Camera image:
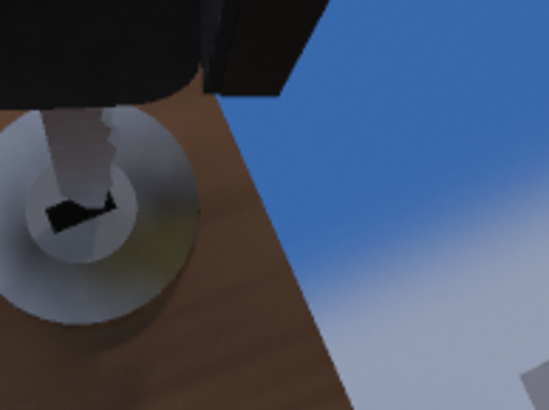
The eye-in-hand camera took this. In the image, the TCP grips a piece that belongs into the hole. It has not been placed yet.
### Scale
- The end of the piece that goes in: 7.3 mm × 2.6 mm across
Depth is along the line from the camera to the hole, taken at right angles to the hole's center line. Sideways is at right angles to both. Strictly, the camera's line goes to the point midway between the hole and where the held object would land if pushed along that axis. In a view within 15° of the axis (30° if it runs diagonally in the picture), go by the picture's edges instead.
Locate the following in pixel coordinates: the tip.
(95, 197)

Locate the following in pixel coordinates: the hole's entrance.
(80, 208)

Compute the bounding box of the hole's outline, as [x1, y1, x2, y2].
[44, 183, 117, 234]

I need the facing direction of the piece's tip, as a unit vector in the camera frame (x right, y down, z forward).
[0.18, 0.42, 0.89]

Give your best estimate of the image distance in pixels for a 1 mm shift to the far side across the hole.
8.1

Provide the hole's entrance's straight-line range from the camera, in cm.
15.6 cm

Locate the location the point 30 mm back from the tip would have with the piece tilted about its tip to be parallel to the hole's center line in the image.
(61, 115)

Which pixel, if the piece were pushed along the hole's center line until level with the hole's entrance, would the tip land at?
(97, 203)

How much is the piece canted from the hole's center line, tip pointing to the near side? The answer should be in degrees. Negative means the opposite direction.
+14

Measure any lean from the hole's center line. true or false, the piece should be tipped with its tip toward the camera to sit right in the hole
false

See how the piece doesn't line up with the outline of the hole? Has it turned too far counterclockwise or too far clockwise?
clockwise

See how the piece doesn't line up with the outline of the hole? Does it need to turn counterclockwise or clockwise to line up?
counterclockwise

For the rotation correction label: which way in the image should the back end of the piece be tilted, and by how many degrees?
Left, 6°

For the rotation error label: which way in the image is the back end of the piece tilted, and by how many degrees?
Right, 6°
